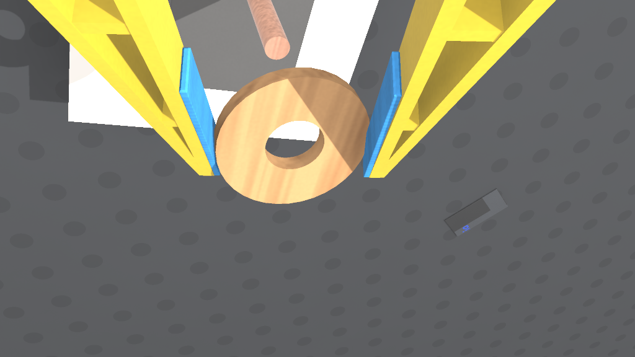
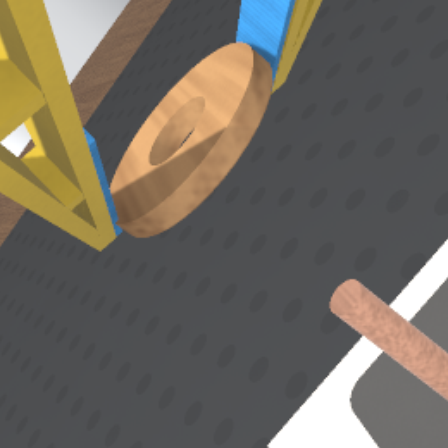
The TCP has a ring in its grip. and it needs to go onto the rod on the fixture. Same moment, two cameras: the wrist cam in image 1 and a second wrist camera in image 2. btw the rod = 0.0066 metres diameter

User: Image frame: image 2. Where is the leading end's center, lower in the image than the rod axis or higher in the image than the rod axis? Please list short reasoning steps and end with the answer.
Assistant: Leading end at [196, 146], rod at [345, 296]
Gap along the axis ≈ 36.2 mm
Pushed straight on, it lands at [357, 275]
Its miss has a component of 24.2 px up in the image
Scale that way ≈ 6.07 px/mm
Offset = 24.2 / 6.07 = 4.0 mm
Answer: Higher

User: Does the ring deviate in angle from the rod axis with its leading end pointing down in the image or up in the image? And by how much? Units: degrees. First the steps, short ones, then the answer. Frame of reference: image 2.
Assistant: Leading end at [196, 146]
10 mm back along its center line: [145, 106]
If it were straight, that would be at [145, 105]
The difference has a component of 1.2 px down in the image
At about 6.91 px/mm, that's 1.2 / 6.91 = 0.2 mm
Its tail end leans asin(0.2 / 10) = 1° that way, so its leading end points up in the image
Answer: 1° up
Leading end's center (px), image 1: [290, 134]
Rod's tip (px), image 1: [277, 48]
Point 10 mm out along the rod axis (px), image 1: [285, 68]
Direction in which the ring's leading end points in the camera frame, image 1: [-0.25, -0.65, 0.72]
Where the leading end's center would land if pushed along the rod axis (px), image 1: [261, 50]
